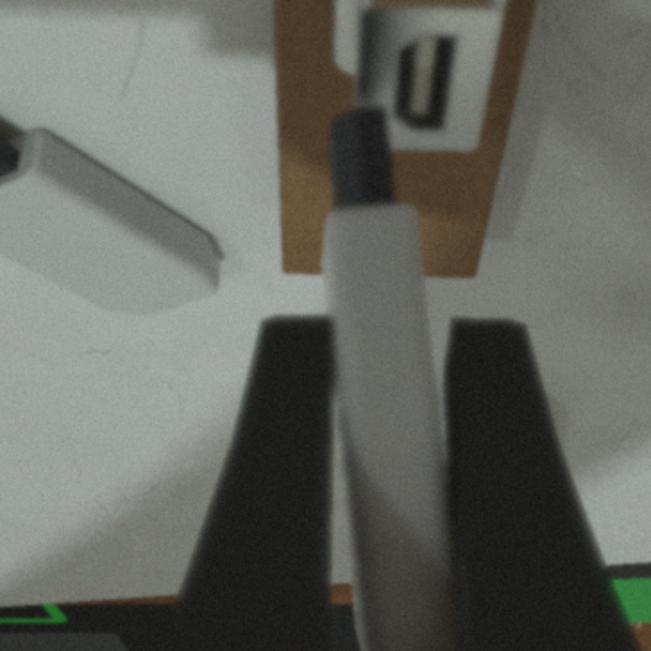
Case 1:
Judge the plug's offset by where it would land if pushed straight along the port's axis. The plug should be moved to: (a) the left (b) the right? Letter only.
b

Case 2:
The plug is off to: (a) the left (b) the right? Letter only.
a

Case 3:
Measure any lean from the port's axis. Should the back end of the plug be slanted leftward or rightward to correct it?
It should be slanted leftward.

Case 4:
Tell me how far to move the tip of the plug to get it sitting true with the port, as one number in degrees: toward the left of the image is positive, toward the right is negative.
-6°

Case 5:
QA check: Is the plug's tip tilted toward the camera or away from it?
The tip is tilted 17° toward the camera.
